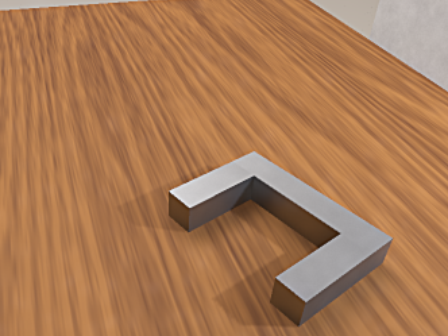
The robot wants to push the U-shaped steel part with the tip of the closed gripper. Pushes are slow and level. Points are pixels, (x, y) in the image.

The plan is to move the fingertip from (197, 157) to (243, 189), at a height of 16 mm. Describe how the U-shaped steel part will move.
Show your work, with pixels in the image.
In the image, it goes mostly right.
The center of mass is at (282, 220).
The push's line passes through the center of mass.
Pushing right, through the center of mass, slides it with almost no turn.
Answer: It slides along with almost no turn.
